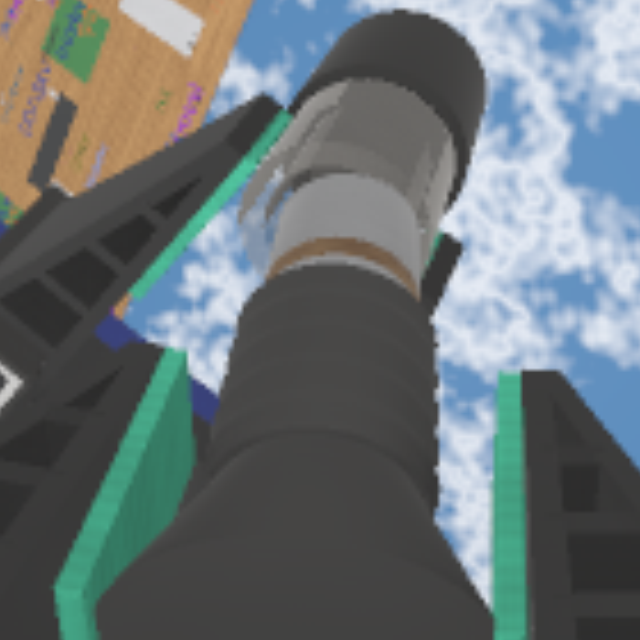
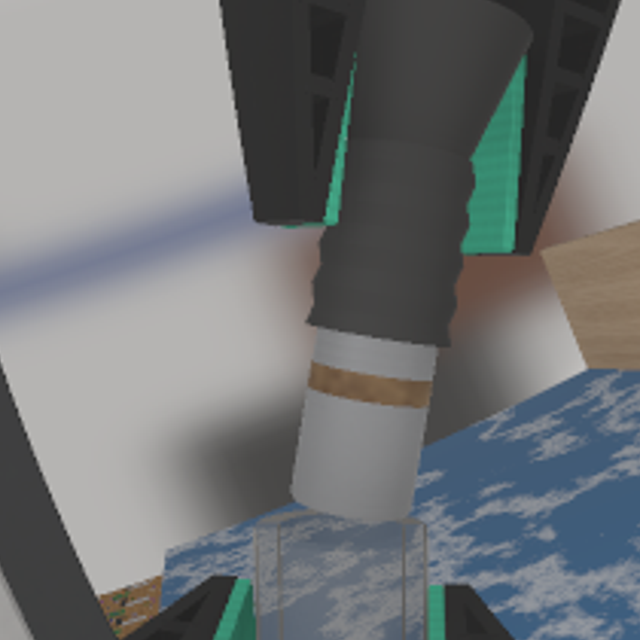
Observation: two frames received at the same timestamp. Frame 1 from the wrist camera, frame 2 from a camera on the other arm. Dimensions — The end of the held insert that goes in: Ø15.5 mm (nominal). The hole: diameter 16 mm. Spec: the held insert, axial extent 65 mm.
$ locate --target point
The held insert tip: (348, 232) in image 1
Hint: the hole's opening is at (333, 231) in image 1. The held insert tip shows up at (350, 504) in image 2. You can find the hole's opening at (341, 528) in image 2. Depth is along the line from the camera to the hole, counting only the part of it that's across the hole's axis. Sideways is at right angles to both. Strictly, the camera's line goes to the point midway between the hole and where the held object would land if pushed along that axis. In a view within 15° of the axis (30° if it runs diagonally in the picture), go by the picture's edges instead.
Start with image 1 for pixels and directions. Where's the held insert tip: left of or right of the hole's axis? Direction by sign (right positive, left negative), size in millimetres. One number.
+1.5
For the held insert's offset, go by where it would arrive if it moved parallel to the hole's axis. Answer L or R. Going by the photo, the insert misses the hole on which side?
R
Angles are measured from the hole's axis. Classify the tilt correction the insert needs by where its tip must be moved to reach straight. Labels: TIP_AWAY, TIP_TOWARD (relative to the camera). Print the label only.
TIP_AWAY
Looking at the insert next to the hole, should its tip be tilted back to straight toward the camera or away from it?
Its tip should be tilted back away from the camera.
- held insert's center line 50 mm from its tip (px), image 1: (313, 541)
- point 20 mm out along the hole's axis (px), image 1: (293, 311)
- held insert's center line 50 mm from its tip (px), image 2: (412, 126)
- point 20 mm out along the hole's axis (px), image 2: (340, 373)
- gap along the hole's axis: 2.6 mm
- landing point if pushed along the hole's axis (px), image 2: (350, 523)
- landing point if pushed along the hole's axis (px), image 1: (353, 222)
